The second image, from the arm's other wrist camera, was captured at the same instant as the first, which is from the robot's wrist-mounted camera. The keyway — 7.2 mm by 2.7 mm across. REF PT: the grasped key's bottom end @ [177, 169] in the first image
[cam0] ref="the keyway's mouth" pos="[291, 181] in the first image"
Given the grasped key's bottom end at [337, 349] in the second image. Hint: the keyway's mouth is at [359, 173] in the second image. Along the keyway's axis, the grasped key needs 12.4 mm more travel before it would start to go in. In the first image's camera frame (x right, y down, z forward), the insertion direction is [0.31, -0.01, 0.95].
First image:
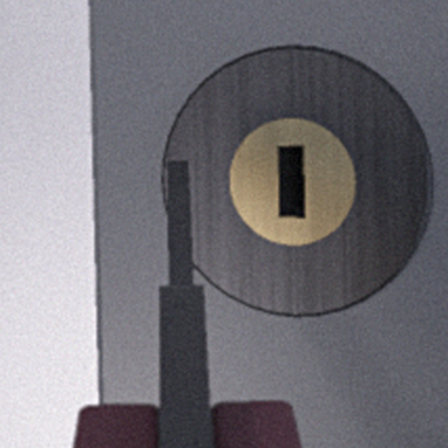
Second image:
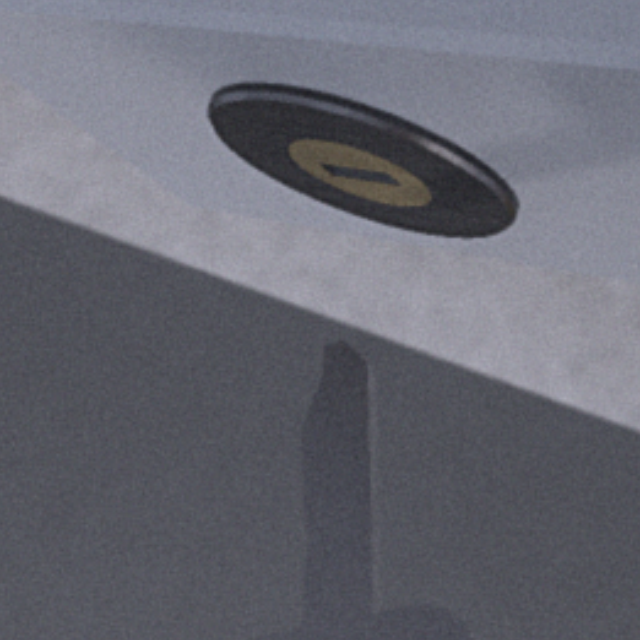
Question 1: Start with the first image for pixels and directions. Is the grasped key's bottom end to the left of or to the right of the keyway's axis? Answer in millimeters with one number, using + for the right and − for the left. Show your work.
Tip at [177, 169], keyway at [291, 181]
Gap along the axis ≈ 12.4 mm
Pushed straight in, it lands at [212, 160]
Its miss has a component of 79.4 px to the left
Scale that way ≈ 9.93 px/mm
Offset = 79.4 / 9.93 = 8.0 mm
Answer: -8.0
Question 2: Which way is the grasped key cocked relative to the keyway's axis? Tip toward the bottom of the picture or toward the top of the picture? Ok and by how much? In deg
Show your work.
Tip at [177, 169]
30 mm back along its center line: [185, 404]
If it were straight, that would be at [56, 202]
The difference has a component of 208.6 px toward the bottom of the picture
At about 14.31 px/mm, that's 208.6 / 14.31 = 14.6 mm
Its tail end leans asin(14.6 / 30) = 29° that way, so its tip points toward the top of the picture
Answer: Up, 29°
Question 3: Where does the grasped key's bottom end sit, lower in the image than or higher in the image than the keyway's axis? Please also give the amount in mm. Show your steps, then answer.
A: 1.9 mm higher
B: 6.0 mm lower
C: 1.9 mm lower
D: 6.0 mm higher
Tip at [177, 169], keyway at [291, 181]
Gap along the axis ≈ 12.4 mm
Pushed straight in, it lands at [212, 160]
Its miss has a component of 19.5 px toward the top of the picture
Scale that way ≈ 10.07 px/mm
Offset = 19.5 / 10.07 = 1.9 mm
Answer: A
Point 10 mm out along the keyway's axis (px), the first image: [270, 190]
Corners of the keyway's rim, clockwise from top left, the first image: [277, 145], [304, 145], [306, 218], [279, 218]
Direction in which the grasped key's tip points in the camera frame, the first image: [0.02, -0.50, 0.87]
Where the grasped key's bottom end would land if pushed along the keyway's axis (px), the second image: [383, 209]
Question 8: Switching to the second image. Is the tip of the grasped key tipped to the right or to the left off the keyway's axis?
Left
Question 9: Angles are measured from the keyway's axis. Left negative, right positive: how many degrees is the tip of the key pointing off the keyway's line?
-15°
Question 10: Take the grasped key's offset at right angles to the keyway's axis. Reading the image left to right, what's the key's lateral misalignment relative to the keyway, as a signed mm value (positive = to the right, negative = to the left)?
+2.8 mm
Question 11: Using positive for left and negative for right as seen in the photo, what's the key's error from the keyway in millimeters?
-2.8 mm
